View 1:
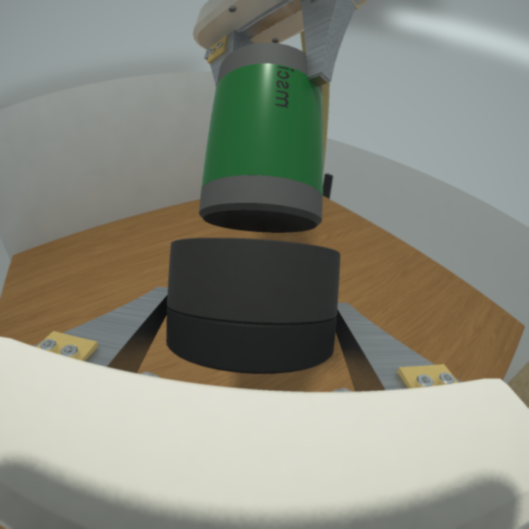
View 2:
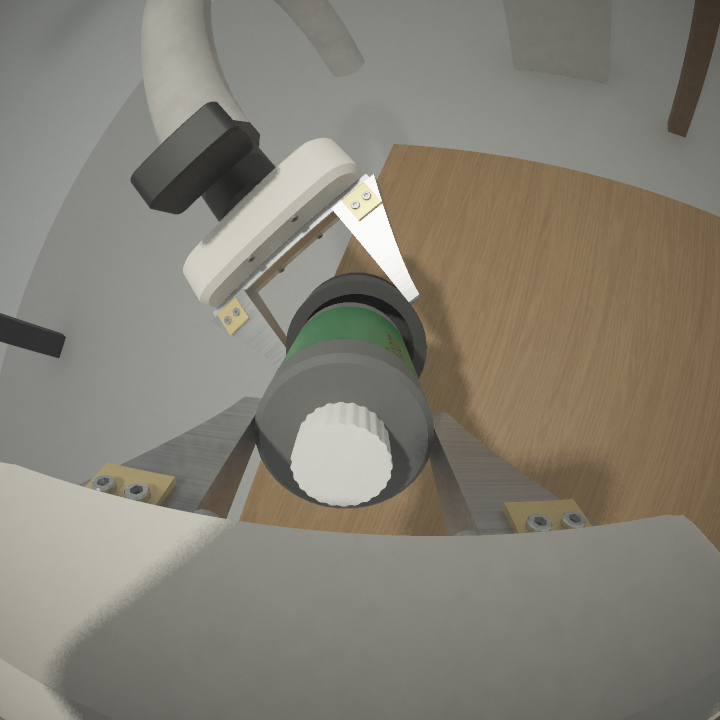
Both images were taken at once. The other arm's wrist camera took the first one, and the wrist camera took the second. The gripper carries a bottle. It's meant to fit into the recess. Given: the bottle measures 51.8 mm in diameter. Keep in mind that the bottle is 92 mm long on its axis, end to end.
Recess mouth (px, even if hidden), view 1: (255, 249)
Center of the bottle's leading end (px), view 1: (259, 223)
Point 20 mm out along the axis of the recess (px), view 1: (258, 204)
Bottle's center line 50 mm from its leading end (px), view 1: (266, 120)
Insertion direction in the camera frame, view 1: [-0.06, 1.00, -0.04]
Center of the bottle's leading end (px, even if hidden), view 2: (350, 355)
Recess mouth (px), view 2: (356, 351)
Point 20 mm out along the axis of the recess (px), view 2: (355, 364)
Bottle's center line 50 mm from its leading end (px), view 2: (346, 399)
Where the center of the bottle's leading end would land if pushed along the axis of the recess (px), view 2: (350, 348)
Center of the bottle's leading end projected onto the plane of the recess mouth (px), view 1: (258, 249)
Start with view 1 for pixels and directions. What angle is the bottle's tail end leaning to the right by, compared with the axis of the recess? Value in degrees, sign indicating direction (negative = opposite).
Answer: 0
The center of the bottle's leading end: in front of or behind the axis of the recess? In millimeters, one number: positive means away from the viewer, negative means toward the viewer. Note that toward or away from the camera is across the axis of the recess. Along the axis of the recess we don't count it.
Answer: -3
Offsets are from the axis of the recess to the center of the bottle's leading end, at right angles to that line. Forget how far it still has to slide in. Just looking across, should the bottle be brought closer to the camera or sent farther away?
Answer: farther away
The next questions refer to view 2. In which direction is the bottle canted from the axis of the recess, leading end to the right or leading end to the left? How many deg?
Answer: 0°
